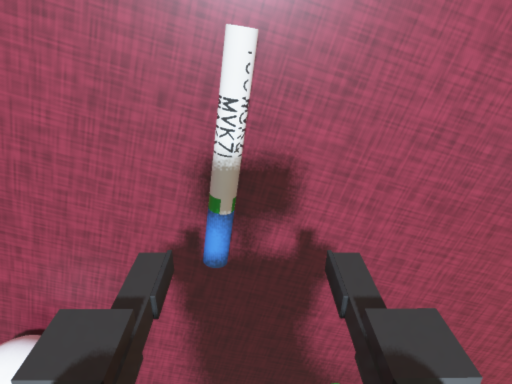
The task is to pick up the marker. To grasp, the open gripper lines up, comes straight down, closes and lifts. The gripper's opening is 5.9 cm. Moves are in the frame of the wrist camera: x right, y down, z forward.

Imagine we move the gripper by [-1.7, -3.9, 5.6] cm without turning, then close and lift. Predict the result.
It slips out of the fingers as they lift.
